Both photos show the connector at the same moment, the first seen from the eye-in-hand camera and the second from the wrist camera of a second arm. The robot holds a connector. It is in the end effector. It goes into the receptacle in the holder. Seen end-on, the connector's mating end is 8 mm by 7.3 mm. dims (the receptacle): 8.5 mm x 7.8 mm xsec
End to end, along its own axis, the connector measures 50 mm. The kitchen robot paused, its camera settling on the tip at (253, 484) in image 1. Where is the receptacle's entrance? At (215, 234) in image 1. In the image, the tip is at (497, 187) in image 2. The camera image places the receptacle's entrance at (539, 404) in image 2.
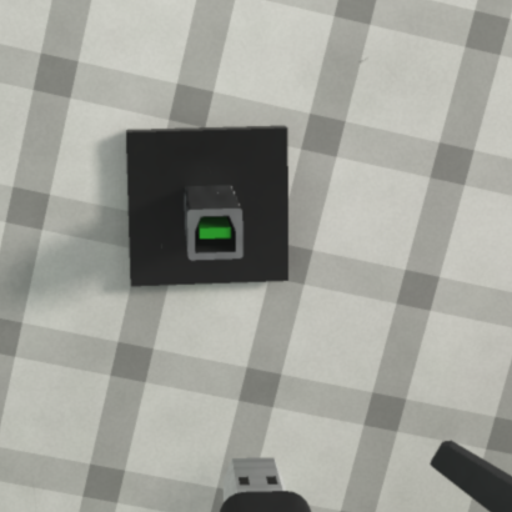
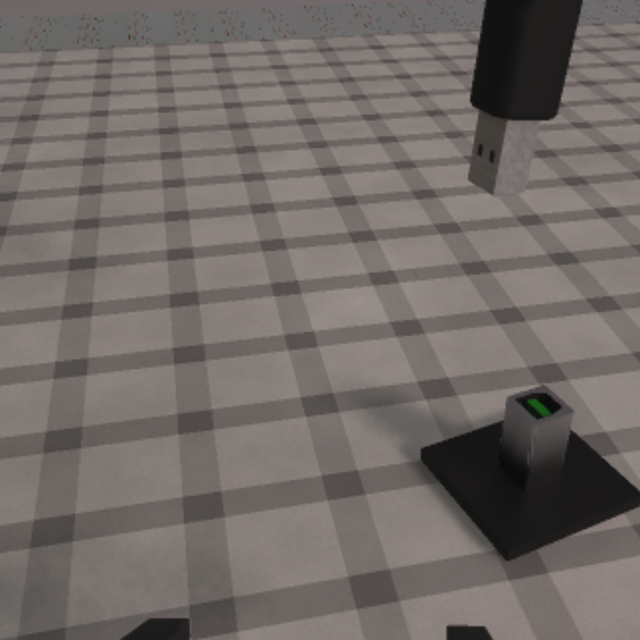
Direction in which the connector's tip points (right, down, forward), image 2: [-0.12, 0.79, 0.60]
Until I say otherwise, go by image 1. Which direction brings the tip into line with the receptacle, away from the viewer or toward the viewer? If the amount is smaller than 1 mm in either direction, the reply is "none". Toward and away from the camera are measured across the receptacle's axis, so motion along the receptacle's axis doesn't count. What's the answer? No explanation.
Toward
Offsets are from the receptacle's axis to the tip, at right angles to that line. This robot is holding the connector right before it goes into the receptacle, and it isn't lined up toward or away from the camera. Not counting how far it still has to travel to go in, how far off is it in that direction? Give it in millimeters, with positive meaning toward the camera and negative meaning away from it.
-17.3 mm
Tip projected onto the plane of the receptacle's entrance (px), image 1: (219, 314)
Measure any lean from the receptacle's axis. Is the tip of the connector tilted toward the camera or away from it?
away
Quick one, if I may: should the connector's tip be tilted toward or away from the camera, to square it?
Toward
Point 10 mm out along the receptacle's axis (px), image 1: (219, 250)
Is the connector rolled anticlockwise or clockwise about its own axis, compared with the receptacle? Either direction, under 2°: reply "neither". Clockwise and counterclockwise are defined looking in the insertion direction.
neither
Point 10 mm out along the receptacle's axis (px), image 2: (546, 366)
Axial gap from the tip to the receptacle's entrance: 51.5 mm
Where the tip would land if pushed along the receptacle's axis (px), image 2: (474, 428)
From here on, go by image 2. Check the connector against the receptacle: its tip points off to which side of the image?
Left
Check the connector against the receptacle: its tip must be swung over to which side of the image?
Right
